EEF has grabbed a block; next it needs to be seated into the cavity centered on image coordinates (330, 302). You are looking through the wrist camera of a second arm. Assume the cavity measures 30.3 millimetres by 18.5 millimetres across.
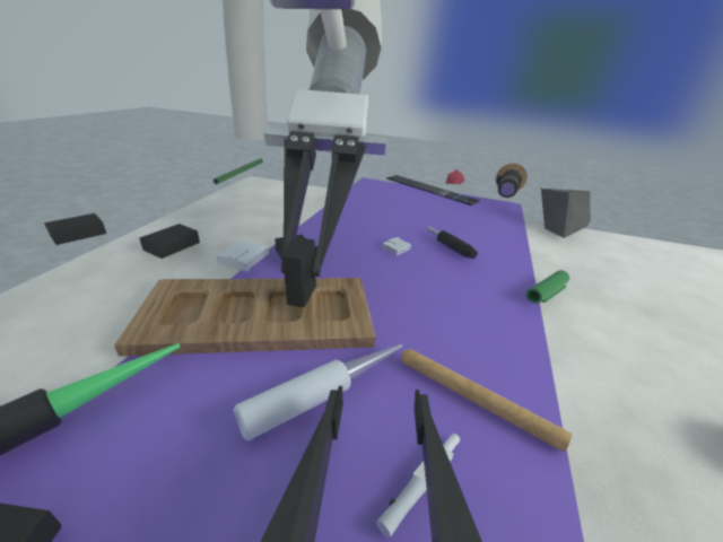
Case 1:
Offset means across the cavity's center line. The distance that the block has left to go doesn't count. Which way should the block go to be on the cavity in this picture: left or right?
right

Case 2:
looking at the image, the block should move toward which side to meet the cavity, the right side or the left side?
the right side

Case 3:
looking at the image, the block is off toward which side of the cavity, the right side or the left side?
the left side

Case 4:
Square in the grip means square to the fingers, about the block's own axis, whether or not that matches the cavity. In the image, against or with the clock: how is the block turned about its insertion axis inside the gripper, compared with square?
with the clock

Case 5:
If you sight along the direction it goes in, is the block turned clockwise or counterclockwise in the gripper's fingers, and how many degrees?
Clockwise, 8 degrees

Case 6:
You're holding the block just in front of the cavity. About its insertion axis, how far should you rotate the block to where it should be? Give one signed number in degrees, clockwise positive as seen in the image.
-19°

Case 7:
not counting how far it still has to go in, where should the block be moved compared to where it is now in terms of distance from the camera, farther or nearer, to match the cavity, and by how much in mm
nearer, 7.2 mm

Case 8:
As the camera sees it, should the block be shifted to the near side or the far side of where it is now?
the near side
